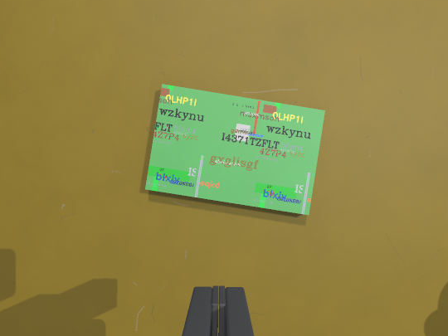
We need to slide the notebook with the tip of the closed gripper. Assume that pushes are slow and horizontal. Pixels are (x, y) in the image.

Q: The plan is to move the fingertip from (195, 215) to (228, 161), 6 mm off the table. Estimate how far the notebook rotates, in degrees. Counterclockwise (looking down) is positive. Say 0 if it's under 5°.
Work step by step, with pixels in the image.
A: In the image, it goes mostly up.
The center of mass is at (235, 150).
The push's line passes through the center of mass.
Pushing up, through the center of mass, slides it with almost no turn.
Answer: 0
